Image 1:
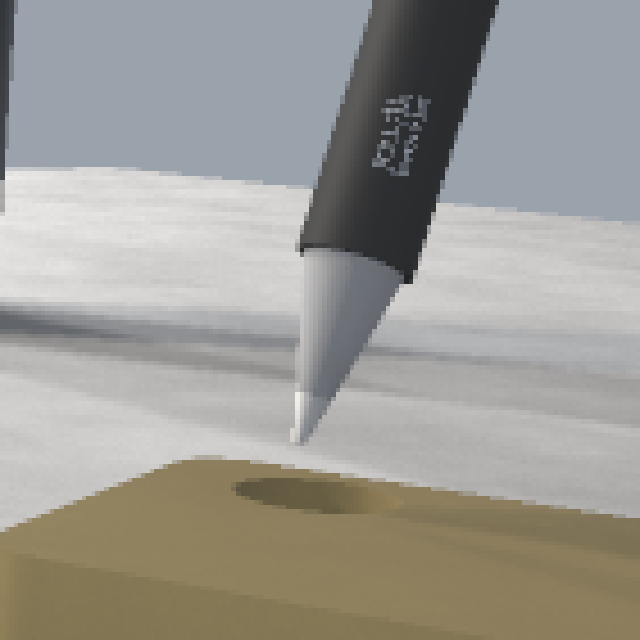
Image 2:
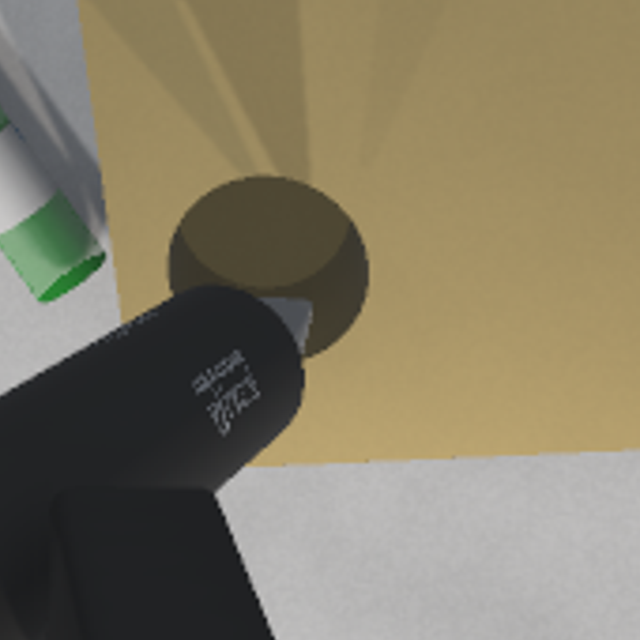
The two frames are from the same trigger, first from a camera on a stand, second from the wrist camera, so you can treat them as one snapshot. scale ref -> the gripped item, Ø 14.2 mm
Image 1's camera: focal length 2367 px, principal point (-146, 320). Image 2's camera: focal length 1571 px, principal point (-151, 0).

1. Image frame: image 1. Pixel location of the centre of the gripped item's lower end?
(299, 442)

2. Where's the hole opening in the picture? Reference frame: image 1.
(317, 495)

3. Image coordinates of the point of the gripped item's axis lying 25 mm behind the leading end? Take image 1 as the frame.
(360, 244)

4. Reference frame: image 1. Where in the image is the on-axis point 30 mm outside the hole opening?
(339, 246)

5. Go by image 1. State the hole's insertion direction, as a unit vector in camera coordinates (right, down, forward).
[-0.06, 0.99, 0.14]

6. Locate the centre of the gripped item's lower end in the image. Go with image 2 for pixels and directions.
(305, 307)

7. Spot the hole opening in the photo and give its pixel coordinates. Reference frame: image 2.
(266, 270)

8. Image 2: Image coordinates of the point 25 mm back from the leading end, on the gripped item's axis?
(211, 375)

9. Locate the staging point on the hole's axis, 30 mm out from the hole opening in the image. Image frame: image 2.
(274, 382)

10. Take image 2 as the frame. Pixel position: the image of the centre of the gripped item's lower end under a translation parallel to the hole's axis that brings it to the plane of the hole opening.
(302, 285)

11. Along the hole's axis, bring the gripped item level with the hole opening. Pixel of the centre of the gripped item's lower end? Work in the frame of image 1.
(294, 497)

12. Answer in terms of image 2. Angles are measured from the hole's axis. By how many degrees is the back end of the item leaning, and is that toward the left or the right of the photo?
19.8°, toward the left.

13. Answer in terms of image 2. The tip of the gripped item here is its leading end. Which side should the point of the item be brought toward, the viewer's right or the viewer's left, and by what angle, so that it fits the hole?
The viewer's left, 19.8°

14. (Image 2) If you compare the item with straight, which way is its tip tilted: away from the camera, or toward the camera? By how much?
Away from the camera, 6.4 degrees

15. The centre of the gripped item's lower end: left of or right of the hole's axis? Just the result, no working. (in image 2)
Right

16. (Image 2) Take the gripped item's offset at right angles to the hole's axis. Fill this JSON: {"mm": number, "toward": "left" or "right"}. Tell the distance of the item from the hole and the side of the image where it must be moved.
{"mm": 3.4, "toward": "left"}

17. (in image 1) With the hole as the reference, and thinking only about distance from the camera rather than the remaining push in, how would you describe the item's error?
Closer to the camera than the target

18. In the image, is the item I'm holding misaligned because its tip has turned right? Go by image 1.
No
